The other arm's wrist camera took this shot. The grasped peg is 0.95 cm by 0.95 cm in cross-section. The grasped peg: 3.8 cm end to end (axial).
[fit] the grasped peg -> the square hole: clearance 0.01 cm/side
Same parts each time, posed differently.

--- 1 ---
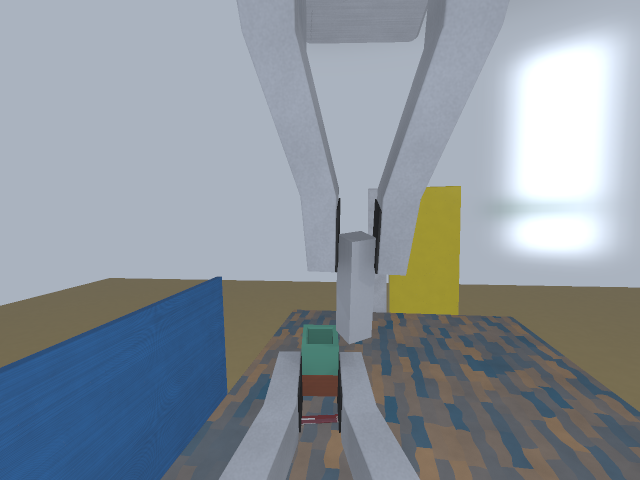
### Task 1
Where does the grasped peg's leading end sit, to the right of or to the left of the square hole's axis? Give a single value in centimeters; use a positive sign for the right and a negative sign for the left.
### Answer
1.26

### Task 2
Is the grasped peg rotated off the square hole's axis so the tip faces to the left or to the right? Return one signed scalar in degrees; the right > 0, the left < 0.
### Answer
0

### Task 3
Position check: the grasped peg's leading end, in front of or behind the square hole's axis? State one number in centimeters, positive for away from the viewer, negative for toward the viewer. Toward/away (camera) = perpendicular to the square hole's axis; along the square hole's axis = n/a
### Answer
-0.37

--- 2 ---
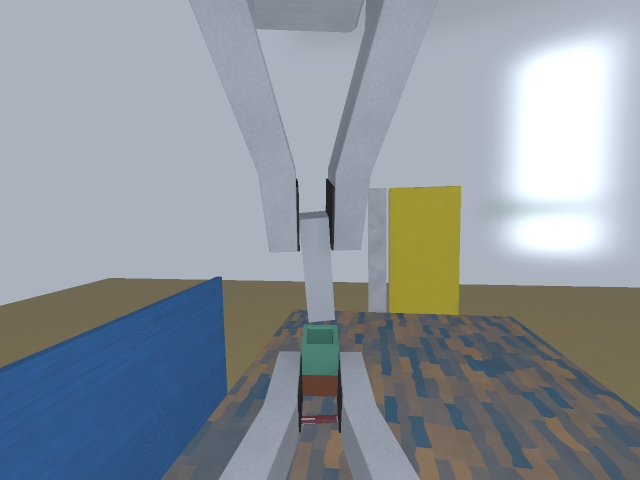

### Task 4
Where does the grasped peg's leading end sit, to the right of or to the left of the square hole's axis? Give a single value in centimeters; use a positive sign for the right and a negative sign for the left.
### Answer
0.01

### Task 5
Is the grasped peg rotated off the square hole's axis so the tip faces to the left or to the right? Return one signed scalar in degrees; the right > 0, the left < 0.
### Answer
4

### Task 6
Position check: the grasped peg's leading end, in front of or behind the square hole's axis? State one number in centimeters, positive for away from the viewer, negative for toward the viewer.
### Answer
-0.20

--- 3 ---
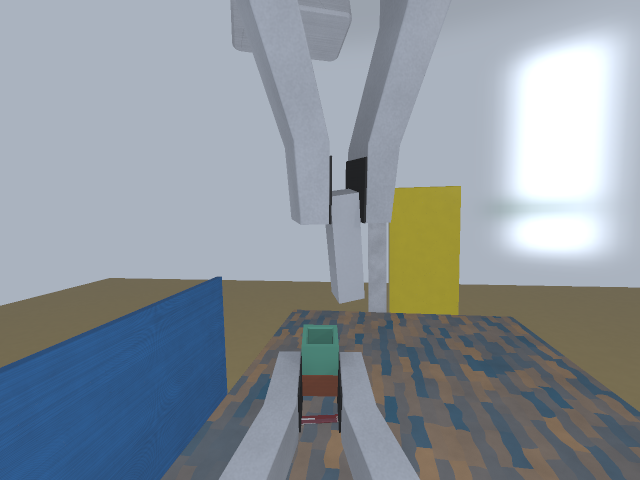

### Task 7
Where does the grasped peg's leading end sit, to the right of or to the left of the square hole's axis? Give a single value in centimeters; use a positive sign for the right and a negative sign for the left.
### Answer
1.01

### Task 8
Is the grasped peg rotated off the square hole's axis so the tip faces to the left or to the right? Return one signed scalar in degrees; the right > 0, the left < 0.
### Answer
6

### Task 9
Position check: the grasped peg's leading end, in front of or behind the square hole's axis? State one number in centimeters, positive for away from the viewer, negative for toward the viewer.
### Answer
-0.05

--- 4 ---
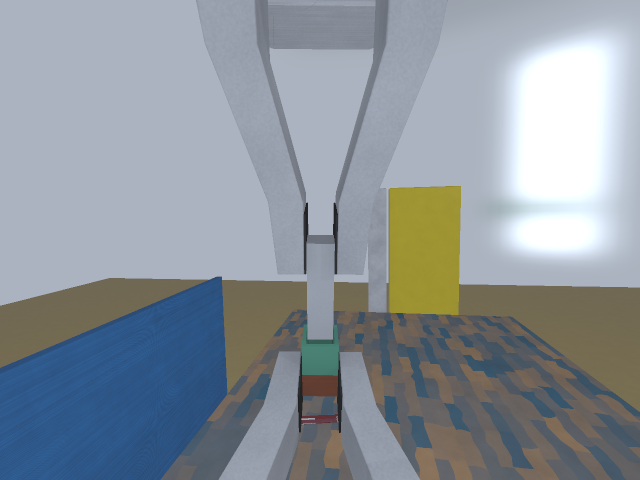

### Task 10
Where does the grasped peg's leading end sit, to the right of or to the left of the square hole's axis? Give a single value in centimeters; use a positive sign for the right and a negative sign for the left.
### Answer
0.00

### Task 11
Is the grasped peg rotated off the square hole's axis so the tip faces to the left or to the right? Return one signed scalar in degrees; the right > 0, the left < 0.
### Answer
0

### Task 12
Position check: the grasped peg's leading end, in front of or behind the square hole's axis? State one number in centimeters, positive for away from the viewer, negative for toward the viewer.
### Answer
0.00

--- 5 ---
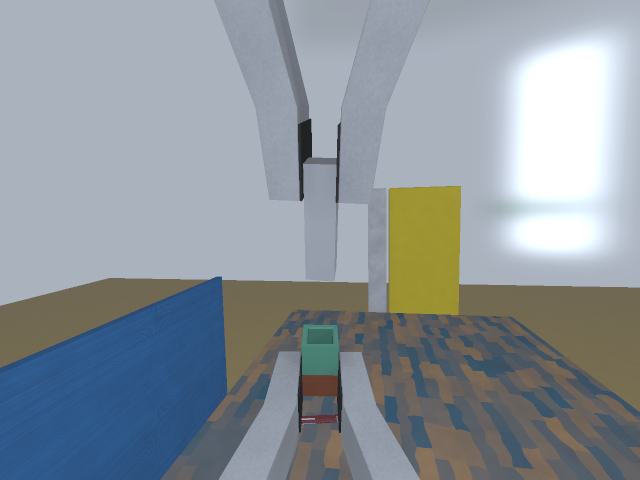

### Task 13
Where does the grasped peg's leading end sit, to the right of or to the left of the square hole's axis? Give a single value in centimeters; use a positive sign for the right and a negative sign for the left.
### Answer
0.04

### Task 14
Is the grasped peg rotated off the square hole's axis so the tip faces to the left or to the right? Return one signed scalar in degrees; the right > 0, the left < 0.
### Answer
0

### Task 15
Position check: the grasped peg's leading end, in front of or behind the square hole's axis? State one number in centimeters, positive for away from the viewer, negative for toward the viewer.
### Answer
-0.53

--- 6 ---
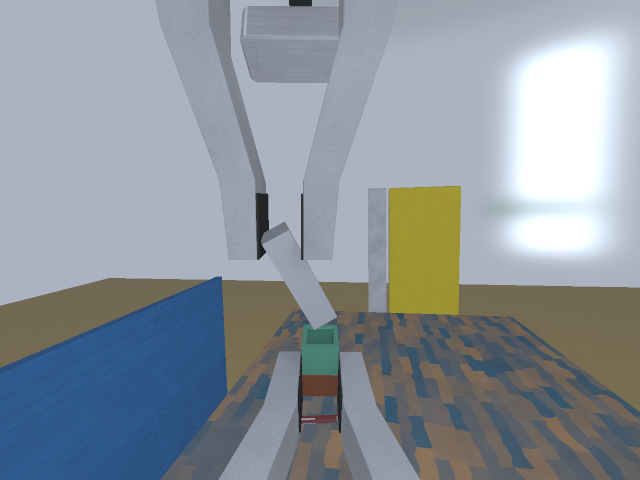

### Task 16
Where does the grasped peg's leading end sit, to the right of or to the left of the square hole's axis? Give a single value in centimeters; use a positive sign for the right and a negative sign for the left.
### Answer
0.08

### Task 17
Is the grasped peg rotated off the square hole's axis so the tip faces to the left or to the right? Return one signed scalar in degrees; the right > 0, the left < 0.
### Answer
25

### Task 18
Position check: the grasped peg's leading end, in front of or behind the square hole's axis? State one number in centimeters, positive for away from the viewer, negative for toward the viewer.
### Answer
-0.20

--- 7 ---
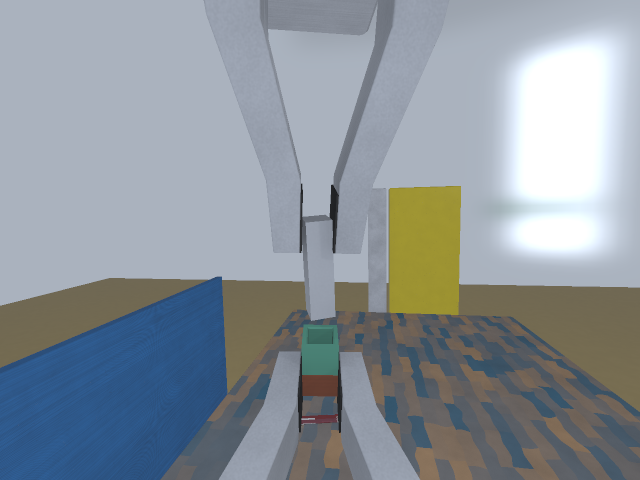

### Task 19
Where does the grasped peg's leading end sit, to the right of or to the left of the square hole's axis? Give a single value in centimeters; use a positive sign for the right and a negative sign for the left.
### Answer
0.00

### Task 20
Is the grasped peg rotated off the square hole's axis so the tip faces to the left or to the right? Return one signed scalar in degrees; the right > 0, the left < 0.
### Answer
3

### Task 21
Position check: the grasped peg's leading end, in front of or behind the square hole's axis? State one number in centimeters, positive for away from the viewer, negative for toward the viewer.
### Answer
0.38

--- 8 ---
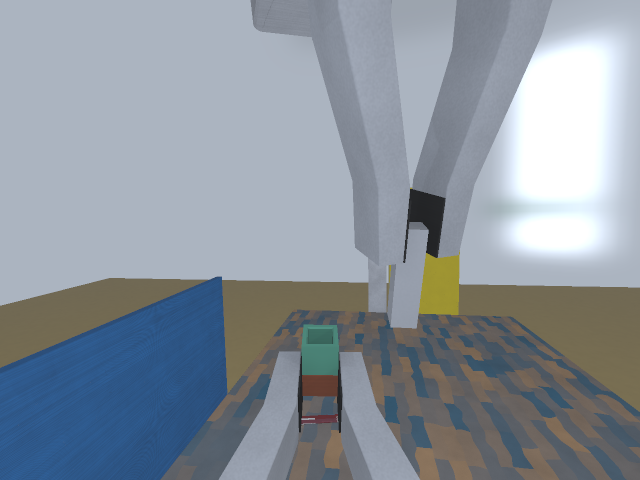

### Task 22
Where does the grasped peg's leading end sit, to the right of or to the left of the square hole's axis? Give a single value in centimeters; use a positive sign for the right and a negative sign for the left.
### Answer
3.08

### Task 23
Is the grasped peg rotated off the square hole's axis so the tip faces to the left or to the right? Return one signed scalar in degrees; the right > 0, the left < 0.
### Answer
0

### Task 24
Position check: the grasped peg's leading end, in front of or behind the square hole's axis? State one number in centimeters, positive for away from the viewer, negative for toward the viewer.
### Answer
0.52
